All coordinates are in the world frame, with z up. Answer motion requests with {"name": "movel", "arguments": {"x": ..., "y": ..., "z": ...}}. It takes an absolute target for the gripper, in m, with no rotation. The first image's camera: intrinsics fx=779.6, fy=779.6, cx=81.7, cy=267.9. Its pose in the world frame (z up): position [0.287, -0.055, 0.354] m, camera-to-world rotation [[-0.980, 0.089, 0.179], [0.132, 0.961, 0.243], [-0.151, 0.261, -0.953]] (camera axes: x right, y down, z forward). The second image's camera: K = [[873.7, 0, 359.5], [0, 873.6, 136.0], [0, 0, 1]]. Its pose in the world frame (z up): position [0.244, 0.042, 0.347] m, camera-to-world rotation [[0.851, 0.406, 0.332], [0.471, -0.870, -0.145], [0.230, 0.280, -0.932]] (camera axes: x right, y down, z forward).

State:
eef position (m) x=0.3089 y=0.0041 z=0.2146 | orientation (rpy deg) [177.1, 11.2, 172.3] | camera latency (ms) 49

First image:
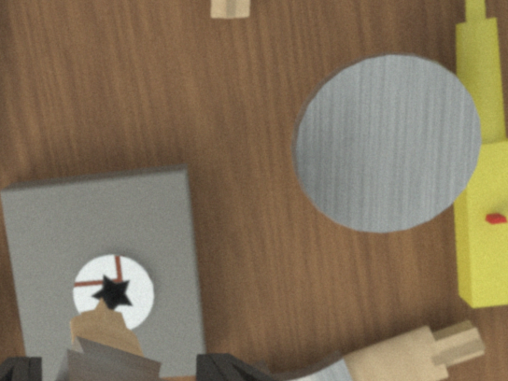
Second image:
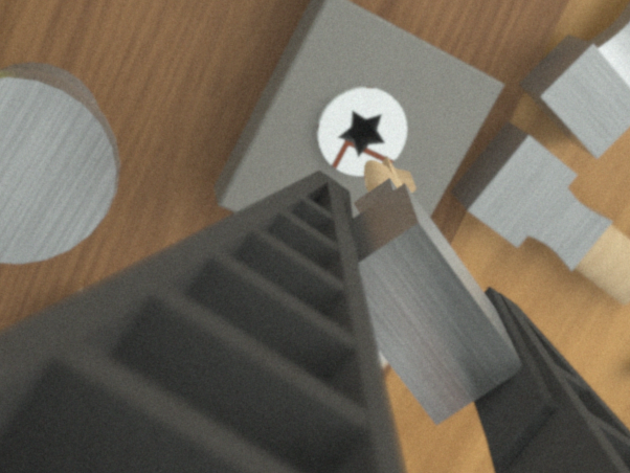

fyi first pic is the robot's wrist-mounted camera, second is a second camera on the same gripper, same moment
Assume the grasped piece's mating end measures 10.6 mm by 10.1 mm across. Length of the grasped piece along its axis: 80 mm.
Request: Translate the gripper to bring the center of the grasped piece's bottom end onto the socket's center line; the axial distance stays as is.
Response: {"name": "movel", "arguments": {"x": 0.3094, "y": 0.0069, "z": 0.2146}}

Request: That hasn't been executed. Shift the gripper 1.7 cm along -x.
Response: {"name": "movel", "arguments": {"x": 0.2919, "y": 0.0041, "z": 0.2146}}
